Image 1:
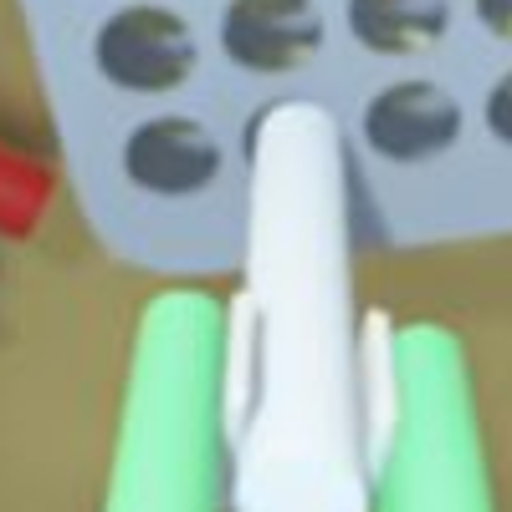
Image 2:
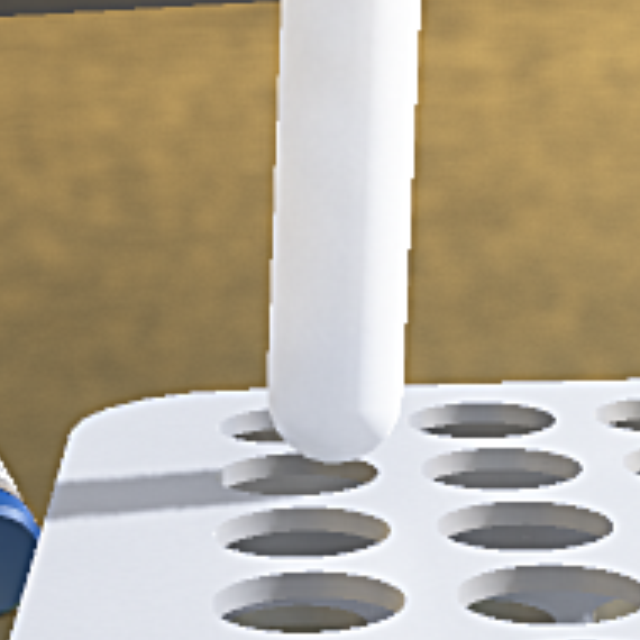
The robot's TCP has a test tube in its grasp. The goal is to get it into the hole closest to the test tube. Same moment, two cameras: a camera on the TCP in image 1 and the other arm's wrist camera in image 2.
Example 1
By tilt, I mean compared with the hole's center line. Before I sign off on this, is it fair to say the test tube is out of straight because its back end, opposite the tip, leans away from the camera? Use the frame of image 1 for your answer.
No
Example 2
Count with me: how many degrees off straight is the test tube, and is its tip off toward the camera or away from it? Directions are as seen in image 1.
3 degrees, away from the camera.
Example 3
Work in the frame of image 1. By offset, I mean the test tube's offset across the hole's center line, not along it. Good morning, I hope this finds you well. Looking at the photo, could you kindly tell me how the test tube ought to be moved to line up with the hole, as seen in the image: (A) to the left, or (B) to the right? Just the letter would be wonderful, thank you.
A
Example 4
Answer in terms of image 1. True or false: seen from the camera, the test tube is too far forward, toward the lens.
True
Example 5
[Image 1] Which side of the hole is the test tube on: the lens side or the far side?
the lens side
